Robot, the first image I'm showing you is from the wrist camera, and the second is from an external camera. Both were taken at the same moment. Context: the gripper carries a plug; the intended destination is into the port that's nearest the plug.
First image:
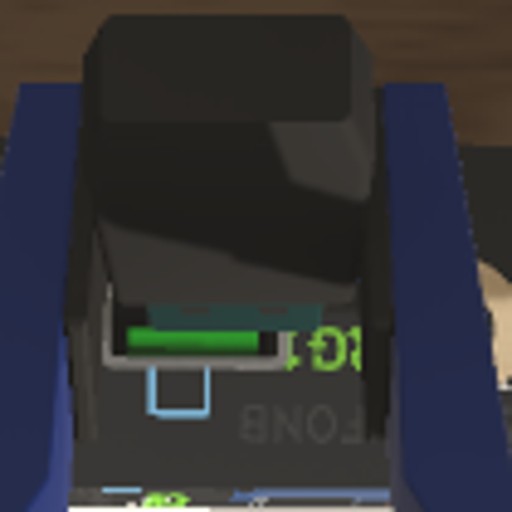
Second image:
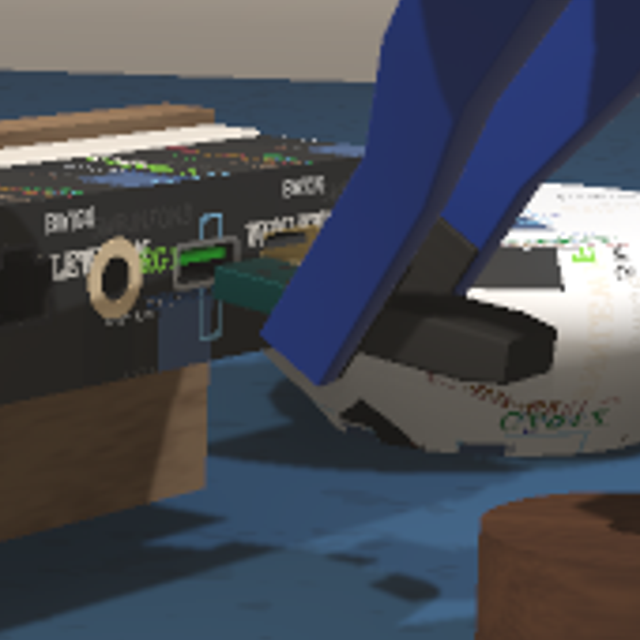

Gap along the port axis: 7.4 mm
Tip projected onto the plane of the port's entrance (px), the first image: (230, 314)
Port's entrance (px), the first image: (194, 324)
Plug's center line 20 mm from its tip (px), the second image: (363, 311)
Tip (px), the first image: (235, 300)

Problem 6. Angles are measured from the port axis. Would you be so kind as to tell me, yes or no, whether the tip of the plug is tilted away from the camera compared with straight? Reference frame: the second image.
No

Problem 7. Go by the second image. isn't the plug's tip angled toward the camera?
yes
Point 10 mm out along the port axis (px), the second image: (265, 271)
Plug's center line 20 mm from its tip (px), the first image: (232, 215)
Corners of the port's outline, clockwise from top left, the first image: (110, 290), (279, 293), (278, 359), (109, 357)

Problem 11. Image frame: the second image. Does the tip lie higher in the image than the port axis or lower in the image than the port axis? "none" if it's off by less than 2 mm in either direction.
none
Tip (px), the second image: (237, 276)
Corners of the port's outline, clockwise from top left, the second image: (178, 249), (234, 240), (233, 275), (177, 285)
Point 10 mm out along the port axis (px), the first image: (199, 305)
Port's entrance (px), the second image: (206, 262)
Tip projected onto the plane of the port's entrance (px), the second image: (194, 270)
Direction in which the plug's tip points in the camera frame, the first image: [0.00, 0.34, 0.94]

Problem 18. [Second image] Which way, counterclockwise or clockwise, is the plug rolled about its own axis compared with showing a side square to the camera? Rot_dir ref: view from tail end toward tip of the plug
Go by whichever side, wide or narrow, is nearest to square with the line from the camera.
Counterclockwise
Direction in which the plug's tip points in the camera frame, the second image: [-0.89, -0.22, 0.41]

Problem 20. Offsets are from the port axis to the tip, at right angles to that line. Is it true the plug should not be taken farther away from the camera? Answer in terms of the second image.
No

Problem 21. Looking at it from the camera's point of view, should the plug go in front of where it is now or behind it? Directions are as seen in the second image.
behind

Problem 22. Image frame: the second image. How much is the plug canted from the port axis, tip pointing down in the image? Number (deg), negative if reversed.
-6.0

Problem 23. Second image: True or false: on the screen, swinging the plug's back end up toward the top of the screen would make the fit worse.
False

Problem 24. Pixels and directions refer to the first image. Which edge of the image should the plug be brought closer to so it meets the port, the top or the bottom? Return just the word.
bottom

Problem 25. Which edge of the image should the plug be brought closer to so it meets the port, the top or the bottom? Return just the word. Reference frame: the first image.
bottom
